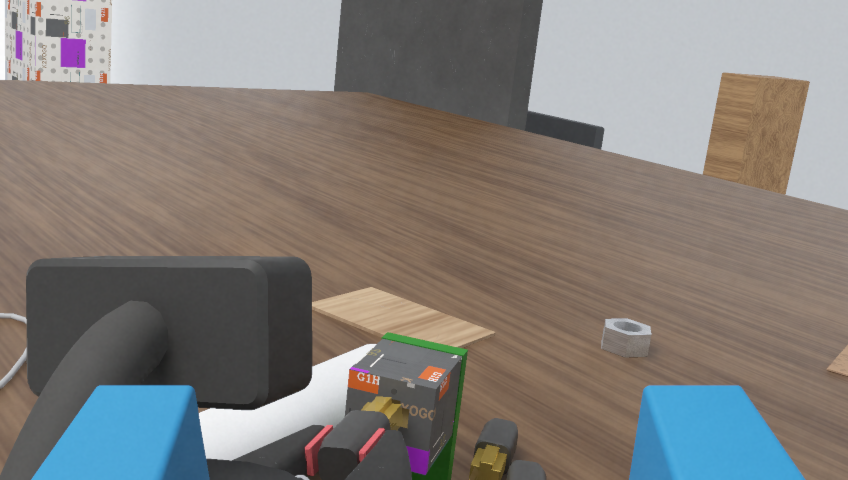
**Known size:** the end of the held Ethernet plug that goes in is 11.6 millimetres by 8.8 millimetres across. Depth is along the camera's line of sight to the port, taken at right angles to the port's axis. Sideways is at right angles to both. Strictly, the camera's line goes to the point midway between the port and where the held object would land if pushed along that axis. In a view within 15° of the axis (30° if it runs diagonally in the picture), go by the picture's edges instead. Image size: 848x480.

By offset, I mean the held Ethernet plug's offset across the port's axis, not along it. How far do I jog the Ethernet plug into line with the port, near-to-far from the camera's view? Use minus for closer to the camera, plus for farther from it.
+1.9 mm

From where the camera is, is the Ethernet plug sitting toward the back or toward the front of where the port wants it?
front

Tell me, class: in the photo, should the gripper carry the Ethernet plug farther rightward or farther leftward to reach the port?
It should carry it farther rightward.

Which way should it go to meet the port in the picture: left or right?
Right

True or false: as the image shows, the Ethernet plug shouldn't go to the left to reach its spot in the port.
True

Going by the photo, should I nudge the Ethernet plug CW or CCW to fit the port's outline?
Nudge it 11° CW.

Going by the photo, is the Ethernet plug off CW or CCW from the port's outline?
It's off 11° CCW.

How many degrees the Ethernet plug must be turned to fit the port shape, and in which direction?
11° clockwise
